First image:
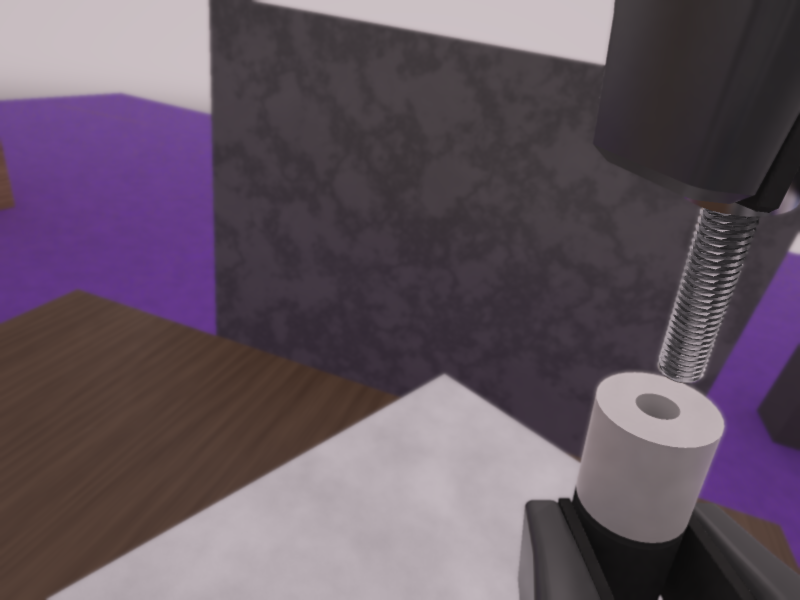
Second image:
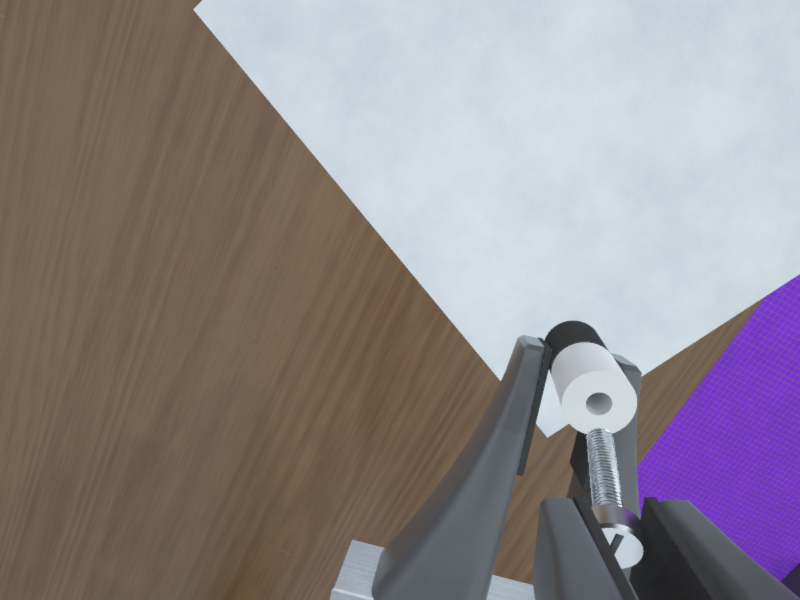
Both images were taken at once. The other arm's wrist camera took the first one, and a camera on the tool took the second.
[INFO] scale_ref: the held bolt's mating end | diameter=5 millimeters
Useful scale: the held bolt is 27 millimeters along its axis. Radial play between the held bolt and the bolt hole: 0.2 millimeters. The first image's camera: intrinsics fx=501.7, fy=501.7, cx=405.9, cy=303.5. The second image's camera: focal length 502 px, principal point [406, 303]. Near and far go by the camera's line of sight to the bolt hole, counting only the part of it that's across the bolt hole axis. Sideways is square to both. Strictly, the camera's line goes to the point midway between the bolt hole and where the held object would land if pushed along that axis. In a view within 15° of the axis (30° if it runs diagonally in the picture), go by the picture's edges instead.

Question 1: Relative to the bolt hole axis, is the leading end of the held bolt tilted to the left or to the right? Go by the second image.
Right
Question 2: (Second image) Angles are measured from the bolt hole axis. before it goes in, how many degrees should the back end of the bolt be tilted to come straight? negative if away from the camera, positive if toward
+4°
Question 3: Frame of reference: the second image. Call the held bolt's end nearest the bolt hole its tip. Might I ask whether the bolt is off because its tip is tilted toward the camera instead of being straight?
Yes
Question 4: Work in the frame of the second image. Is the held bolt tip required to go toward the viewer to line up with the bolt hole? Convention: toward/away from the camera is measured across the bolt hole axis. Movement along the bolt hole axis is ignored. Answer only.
Yes
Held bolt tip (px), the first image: [679, 369]
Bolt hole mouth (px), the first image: [657, 406]
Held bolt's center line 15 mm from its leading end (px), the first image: [714, 261]
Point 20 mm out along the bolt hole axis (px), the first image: [699, 264]
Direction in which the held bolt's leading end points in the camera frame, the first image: [0.09, 0.80, 0.60]
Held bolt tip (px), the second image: [599, 436]
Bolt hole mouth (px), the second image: [599, 403]
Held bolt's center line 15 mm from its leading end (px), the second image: [606, 492]
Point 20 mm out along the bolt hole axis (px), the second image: [624, 457]
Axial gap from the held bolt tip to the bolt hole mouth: 8.1 mm
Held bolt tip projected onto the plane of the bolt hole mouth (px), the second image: [591, 416]
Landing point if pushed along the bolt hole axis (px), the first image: [662, 422]
